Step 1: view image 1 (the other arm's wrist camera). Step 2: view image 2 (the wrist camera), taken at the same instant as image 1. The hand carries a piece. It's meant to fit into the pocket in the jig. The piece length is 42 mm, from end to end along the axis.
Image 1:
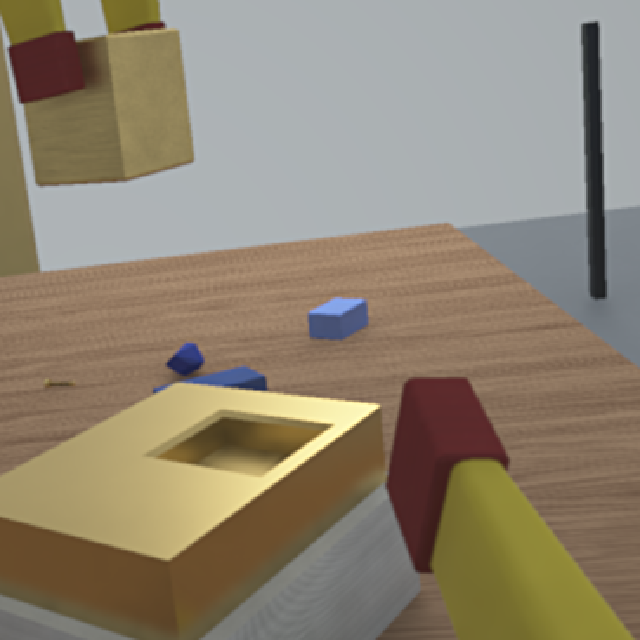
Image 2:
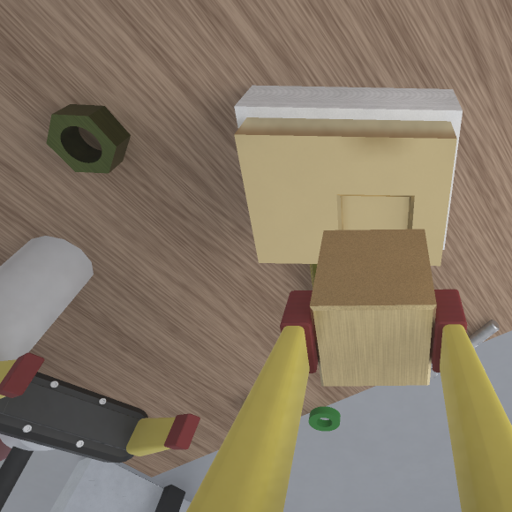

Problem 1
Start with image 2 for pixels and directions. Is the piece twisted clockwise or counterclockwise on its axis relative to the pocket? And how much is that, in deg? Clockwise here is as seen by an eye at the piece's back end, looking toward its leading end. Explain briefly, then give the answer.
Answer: Across its leading end, its midline runs from (330, 268) to (419, 267)
Matched to the pocket, that would run from (330, 267) to (419, 268)
So it's rolled about 2° counterclockwise
Final answer: Counterclockwise, 2°
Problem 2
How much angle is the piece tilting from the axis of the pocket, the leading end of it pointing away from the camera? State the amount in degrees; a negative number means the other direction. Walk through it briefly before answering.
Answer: Leading end at (375, 268)
30 mm back along its center line: (374, 322)
If it were straight, that would be at (373, 322)
The difference has a component of 0.2 px toward the camera
At about 2.13 px/mm, that's 0.2 / 2.13 = 0.1 mm
Its back end leans asin(0.1 / 30) = 0° that way
Final answer: 0
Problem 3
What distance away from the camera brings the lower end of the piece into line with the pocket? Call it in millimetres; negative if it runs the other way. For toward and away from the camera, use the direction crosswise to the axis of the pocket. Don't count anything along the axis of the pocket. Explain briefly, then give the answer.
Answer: Image 2: leading end at (375, 268), pocket at (375, 228)
Image 1: leading end at (115, 175), pocket at (239, 440)
Let g be the gap along the axis, d the offset away from image 2's camera, and s the offset to the right in image 2
s ≈ 0.3 mm
In image 2 it looks 15.5 mm out along the axis: 0.54 g + 0.84 d = 15.5
In image 1 it looks 87.6 mm out along the axis: 0.93 g - 0.21 d + 0.29 s = 87.6
Solving: g = 85.8 mm, d = -36.7 mm
Final answer: 36.7
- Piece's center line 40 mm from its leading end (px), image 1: (98, 46)
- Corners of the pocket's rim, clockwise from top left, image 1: (150, 454), (222, 411), (327, 425), (259, 473)
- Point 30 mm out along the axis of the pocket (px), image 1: (228, 349)
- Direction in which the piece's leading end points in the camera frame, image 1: [0.14, 0.96, 0.23]
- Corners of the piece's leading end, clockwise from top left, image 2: (326, 231), (421, 229), (417, 300), (334, 301)
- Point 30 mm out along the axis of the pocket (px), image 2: (374, 257)
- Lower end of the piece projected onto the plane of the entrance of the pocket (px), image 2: (377, 172)
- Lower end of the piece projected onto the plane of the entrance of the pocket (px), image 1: (151, 425)
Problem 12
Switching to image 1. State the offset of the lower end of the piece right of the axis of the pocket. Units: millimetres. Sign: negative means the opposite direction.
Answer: -27.9
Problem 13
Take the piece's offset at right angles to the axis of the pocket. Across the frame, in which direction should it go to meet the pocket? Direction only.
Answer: right
